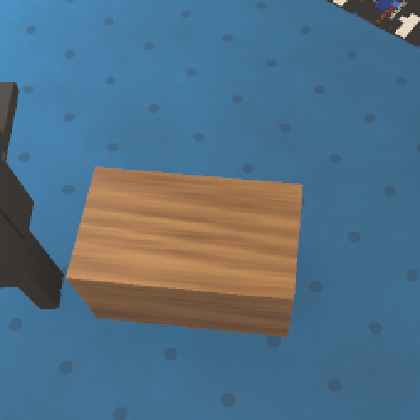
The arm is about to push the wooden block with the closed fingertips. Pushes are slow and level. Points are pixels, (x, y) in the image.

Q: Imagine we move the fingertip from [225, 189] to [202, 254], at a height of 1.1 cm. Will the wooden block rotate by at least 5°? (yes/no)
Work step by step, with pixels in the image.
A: In the image, it goes mostly down.
The center of mass is at [194, 254]. Projected to the push's height, it's at [197, 268].
The push's line passes through the center of mass.
Pushing down, through the center of mass, slides it with almost no turn.
Answer: no
